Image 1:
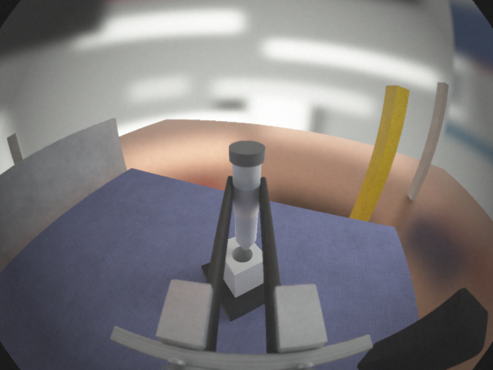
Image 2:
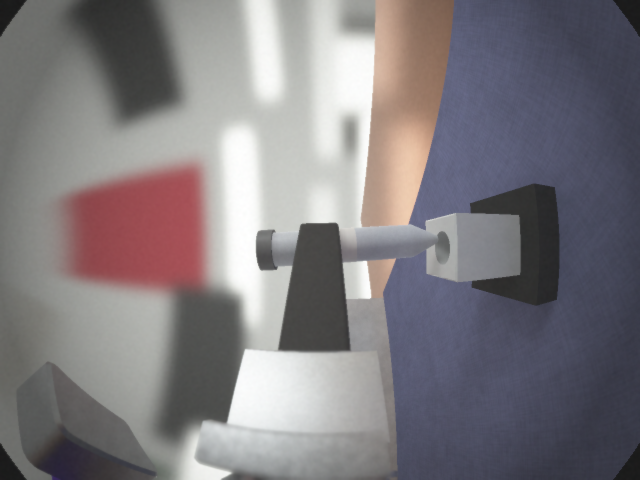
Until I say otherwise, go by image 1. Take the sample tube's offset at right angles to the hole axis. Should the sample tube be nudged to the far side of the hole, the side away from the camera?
No

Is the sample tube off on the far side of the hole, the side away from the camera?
Yes

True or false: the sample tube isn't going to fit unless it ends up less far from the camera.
True

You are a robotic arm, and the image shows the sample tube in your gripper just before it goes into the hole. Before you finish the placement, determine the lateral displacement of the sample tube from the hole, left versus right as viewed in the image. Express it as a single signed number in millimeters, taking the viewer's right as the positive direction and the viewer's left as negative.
+3.1 mm

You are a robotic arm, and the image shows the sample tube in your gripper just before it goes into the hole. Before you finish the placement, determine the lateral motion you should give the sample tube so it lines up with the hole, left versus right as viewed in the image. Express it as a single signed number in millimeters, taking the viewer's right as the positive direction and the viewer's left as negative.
-3.1 mm

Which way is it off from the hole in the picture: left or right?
Right

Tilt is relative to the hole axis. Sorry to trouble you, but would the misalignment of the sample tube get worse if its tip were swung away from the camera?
Yes

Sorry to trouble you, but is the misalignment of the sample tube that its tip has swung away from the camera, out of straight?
Yes
